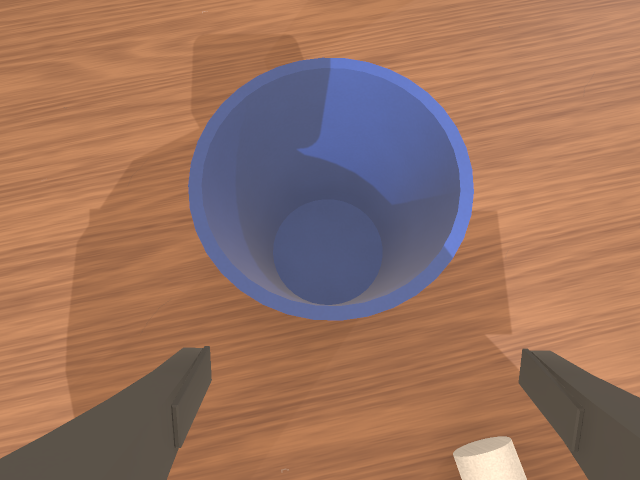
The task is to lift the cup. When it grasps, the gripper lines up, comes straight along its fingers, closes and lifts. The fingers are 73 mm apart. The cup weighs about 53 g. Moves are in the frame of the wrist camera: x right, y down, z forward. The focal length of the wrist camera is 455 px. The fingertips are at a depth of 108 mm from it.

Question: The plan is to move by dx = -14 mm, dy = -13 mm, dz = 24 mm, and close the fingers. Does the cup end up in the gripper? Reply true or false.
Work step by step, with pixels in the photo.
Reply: Open fingertips: (183, 294) and (435, 296)
Their height above the table: 56 mm
Way in: clear.
The fingers overlap it by 23 mm from their tips.
They meet a corner or a slope.
That's too steep for friction to hold.
Answer: false
